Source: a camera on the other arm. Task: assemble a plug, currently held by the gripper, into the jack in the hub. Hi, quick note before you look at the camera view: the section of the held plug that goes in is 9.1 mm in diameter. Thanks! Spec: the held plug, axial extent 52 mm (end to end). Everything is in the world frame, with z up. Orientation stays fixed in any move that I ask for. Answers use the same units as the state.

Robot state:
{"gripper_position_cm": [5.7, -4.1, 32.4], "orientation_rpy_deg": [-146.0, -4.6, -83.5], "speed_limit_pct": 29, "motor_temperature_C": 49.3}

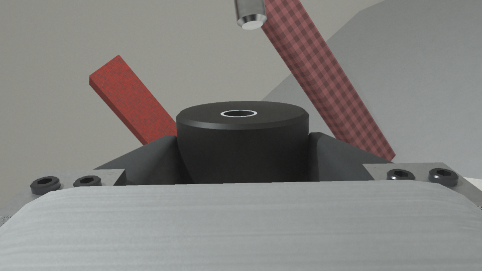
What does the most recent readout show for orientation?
[-146.0, -4.6, -83.5]
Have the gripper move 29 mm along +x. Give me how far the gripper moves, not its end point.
[2.9, 0.0, 0.0]
